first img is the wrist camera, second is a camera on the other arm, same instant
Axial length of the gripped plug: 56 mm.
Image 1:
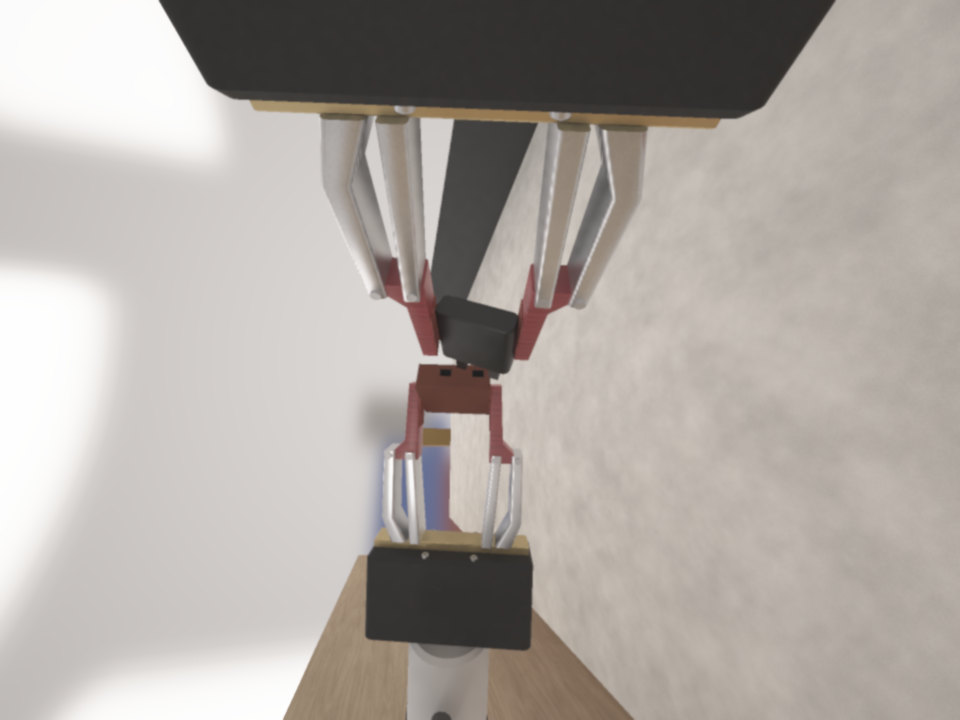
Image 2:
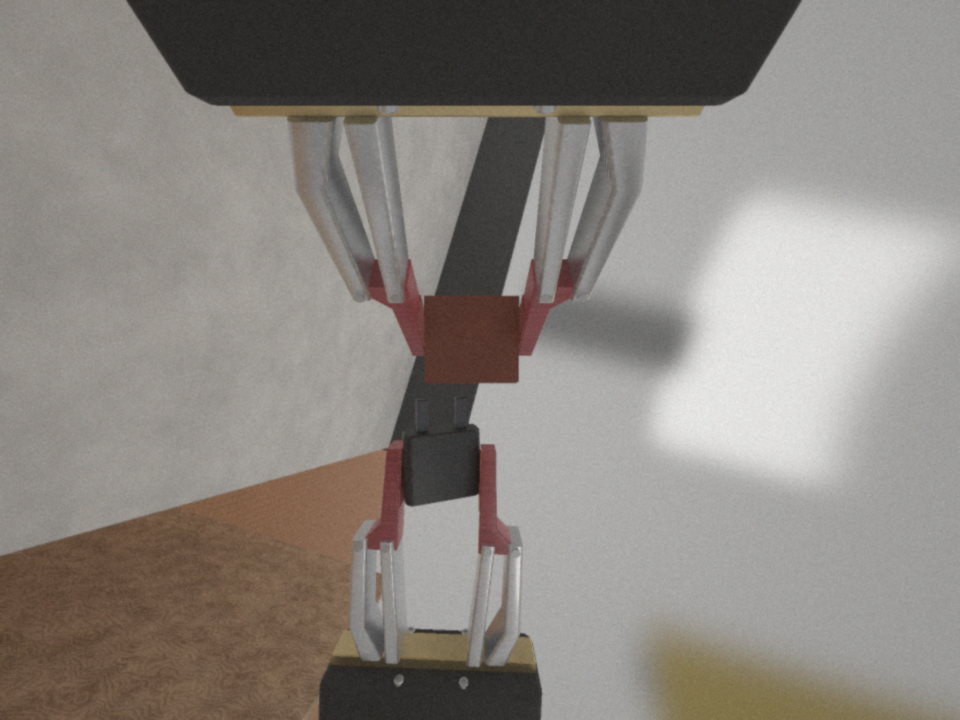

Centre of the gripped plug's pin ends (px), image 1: [478, 371]
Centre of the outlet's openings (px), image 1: [461, 373]
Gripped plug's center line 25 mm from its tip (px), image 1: [477, 349]
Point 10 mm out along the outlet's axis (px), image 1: [460, 365]
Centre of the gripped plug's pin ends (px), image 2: [441, 398]
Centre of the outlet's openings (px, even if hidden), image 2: [462, 381]
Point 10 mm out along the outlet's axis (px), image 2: [462, 398]
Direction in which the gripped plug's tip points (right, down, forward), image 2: [0.00, -1.00, -0.08]
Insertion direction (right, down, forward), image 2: [0.00, -1.00, -0.03]
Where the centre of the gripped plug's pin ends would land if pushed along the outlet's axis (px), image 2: [441, 381]
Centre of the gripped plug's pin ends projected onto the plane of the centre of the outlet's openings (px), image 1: [478, 378]
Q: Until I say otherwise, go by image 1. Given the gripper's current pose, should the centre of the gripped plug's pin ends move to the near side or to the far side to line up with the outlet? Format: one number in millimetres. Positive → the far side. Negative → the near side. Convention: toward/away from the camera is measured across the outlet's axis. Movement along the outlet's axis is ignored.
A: 5
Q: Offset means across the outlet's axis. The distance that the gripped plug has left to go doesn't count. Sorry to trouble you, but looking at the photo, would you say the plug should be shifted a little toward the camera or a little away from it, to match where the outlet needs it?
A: away
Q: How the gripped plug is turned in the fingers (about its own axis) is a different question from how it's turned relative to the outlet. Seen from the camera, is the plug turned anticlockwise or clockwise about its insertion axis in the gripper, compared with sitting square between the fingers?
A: Clockwise
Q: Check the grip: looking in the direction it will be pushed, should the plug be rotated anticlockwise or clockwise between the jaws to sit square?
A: It should be rotated anticlockwise between the jaws.
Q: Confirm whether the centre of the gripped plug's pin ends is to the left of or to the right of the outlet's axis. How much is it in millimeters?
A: 11 mm right
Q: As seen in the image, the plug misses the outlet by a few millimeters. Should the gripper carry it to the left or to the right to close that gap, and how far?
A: To the left, 11 mm
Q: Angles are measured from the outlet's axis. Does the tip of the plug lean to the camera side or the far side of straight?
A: It leans to the camera side, by 3°.
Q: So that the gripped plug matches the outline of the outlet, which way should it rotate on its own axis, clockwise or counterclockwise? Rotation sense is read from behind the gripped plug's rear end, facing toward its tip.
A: Counterclockwise
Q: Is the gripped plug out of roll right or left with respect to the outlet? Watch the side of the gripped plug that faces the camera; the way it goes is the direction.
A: Left
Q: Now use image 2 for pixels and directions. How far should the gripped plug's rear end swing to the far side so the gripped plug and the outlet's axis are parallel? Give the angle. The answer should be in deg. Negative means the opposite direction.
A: -3
